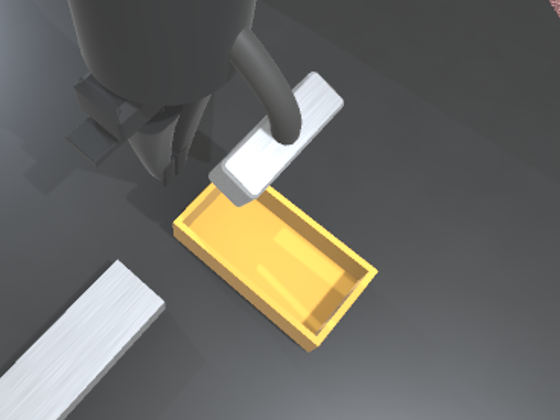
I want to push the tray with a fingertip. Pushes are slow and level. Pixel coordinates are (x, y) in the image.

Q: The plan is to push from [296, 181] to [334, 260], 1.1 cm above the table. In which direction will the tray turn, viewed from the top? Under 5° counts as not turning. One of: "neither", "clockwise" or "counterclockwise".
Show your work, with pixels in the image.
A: In the image, it goes mostly down.
The center of mass is at [269, 254].
The push's line passes right of the center of mass.
Pushing down, right of the center of mass, turns it clockwise.
Answer: clockwise
